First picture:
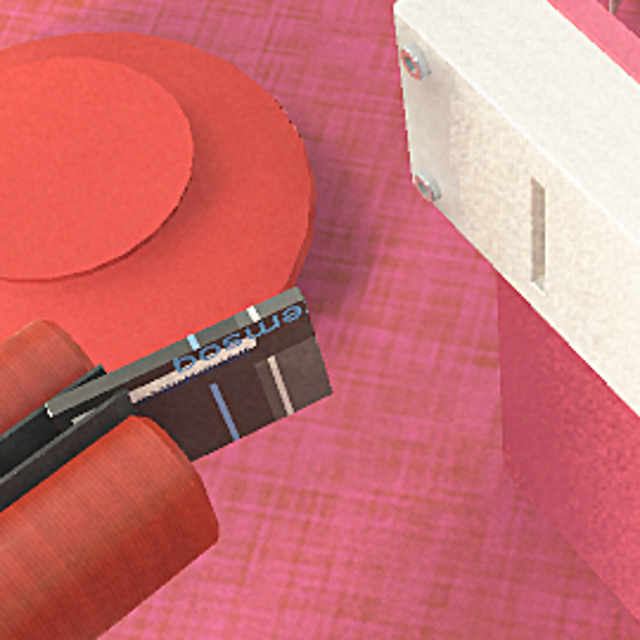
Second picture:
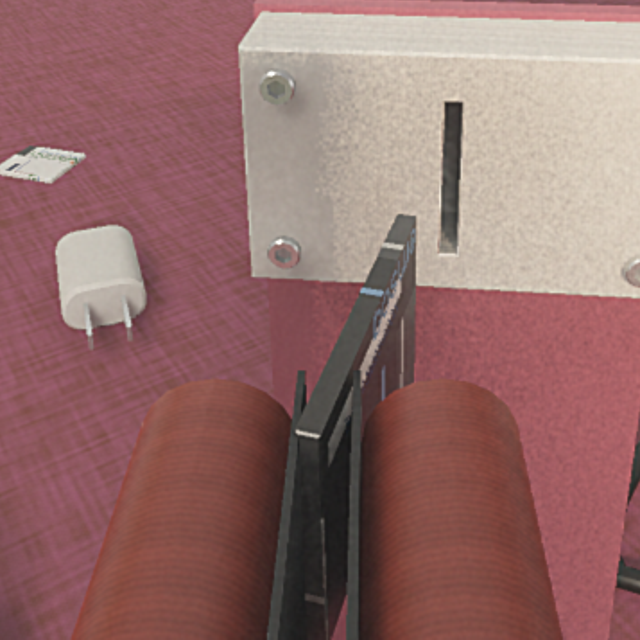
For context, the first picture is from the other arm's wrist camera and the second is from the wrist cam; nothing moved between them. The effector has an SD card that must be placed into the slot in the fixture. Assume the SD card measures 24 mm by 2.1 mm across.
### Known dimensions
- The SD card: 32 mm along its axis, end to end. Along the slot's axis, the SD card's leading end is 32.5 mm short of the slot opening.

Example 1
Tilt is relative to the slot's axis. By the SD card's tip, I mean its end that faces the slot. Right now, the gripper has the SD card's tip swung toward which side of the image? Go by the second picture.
Right
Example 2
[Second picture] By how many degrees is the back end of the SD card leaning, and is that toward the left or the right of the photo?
10°, toward the left.
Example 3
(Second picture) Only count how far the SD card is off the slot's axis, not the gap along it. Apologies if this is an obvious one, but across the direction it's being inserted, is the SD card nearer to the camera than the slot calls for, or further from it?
nearer
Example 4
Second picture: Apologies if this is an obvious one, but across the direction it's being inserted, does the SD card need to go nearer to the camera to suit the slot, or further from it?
further
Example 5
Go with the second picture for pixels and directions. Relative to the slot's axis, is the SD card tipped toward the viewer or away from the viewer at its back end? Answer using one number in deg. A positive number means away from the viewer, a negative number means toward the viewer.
2
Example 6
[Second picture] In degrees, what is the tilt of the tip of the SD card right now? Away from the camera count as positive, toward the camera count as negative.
-2°
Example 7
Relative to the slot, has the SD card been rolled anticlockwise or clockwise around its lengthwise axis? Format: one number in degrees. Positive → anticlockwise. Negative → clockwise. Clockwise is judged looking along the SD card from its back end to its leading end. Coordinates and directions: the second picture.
0
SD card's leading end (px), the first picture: (316, 342)
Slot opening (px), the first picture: (537, 238)
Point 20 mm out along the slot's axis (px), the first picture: (417, 318)
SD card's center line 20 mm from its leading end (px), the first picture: (169, 412)
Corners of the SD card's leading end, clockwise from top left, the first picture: (297, 285), (304, 298), (333, 393), (327, 381)
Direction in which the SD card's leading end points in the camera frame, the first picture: [0.87, -0.43, 0.24]
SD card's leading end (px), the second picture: (406, 306)
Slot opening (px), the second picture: (450, 181)
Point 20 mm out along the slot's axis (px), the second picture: (448, 257)
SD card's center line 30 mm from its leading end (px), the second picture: (320, 526)
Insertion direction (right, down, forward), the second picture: [0.10, -0.38, 0.92]
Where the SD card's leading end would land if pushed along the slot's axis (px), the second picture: (420, 171)
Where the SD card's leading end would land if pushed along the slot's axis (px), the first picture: (516, 211)
